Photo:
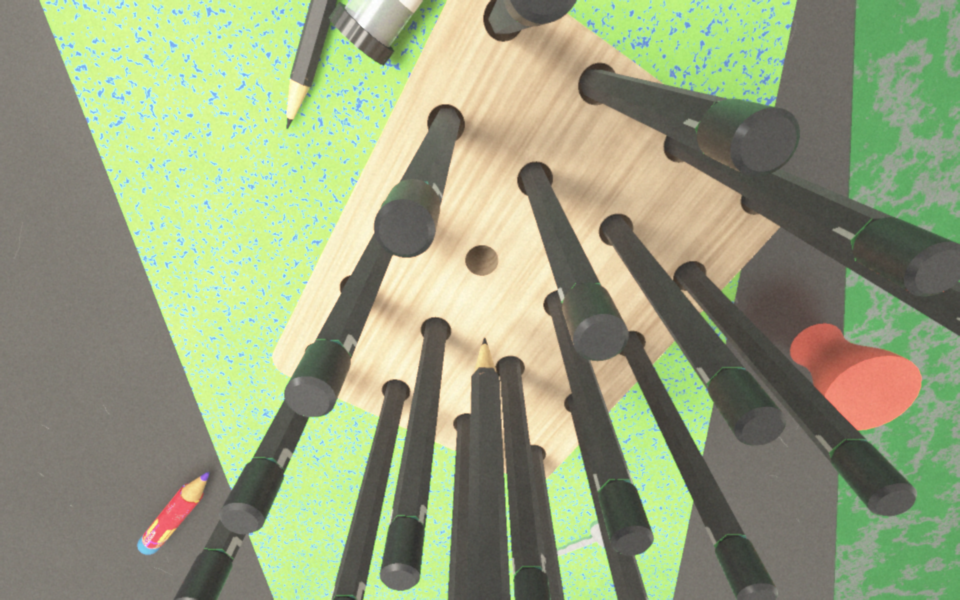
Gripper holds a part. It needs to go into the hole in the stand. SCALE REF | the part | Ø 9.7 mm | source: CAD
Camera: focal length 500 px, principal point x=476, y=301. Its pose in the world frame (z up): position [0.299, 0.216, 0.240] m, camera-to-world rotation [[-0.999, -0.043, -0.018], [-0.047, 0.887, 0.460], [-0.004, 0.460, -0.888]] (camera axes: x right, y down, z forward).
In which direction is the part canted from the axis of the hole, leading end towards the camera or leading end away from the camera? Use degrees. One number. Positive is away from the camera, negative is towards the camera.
-6

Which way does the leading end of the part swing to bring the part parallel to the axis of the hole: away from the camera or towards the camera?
Away

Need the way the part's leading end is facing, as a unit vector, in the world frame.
[0.00, -0.10, -0.99]

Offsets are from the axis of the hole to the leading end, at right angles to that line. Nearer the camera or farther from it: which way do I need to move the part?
Nearer the camera.

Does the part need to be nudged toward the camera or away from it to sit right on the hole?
Toward it

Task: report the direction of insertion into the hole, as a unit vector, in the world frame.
[0.00, 0.00, -1.00]

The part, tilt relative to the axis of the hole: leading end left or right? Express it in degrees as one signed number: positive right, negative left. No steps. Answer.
0

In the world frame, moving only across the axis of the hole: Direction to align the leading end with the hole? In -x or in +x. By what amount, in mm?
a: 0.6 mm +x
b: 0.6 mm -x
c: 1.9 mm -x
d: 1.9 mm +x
d
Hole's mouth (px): x=481, y=260
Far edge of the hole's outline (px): x=482, y=275
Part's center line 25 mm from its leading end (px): x=485, y=384
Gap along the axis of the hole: 28.7 mm
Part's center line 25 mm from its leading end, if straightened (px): x=485, y=378
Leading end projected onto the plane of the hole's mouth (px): x=483, y=303
